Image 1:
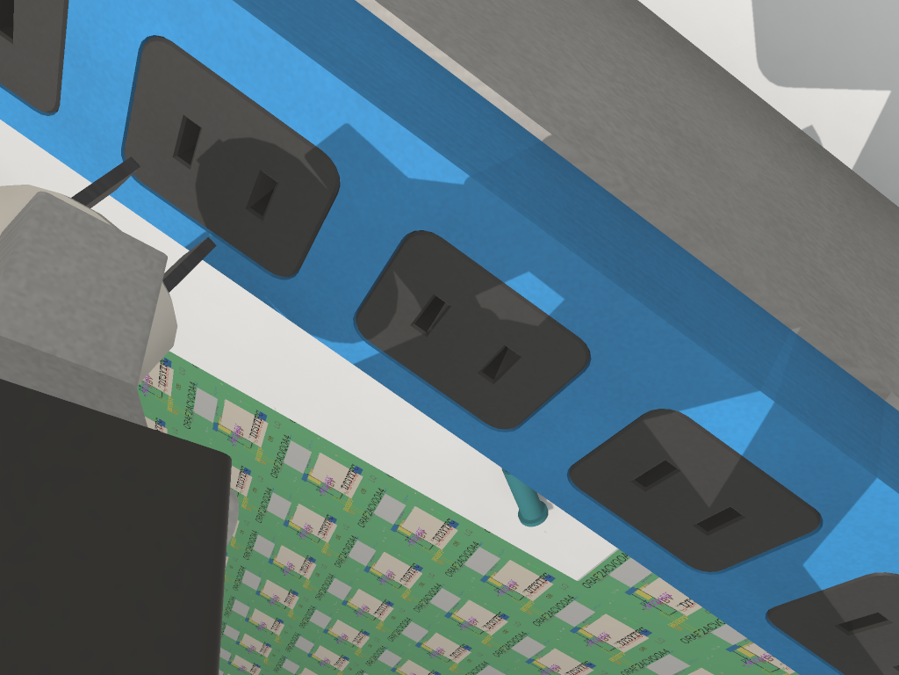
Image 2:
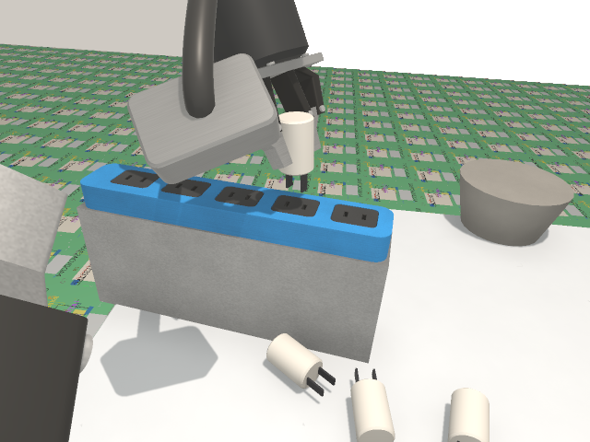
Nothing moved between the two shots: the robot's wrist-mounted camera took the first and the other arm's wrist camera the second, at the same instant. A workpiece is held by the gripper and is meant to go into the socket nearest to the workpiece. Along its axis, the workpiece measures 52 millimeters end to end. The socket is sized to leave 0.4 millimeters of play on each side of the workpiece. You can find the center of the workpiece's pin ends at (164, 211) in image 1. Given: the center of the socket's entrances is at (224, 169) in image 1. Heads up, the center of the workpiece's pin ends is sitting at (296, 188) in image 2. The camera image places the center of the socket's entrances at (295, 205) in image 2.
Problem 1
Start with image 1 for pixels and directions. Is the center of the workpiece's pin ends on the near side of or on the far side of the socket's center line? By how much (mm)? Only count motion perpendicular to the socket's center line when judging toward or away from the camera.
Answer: 0 mm

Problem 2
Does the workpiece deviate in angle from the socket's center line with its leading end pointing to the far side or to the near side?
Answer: Far side

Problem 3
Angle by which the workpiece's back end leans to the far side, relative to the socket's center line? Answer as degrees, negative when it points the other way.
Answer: -2

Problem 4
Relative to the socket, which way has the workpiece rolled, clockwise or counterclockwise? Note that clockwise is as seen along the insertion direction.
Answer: Clockwise

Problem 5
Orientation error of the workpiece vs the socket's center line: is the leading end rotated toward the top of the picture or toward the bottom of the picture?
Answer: Up

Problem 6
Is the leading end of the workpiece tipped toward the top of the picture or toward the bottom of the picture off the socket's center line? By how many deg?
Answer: Up, 4 degrees

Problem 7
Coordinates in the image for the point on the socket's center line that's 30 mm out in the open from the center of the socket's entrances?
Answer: (62, 279)

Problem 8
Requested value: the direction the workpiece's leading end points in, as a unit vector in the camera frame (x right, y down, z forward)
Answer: [0.27, -0.63, 0.73]

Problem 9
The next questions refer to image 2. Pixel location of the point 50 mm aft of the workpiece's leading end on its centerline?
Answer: (295, 119)

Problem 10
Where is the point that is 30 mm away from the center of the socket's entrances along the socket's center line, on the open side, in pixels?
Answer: (298, 167)

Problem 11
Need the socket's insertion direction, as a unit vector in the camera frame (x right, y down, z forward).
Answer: [-0.05, 0.85, 0.52]

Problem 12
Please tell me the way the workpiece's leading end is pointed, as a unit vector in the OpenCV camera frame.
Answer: [0.03, 0.86, 0.50]

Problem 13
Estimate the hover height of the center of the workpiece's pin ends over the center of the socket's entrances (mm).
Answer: 13 mm

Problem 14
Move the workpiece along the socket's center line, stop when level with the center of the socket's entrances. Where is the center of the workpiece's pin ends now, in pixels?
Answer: (295, 205)

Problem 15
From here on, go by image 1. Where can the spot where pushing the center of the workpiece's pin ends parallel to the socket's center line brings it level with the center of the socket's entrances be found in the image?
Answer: (224, 170)

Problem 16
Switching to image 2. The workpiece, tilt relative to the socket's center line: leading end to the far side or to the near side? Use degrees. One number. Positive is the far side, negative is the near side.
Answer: -1
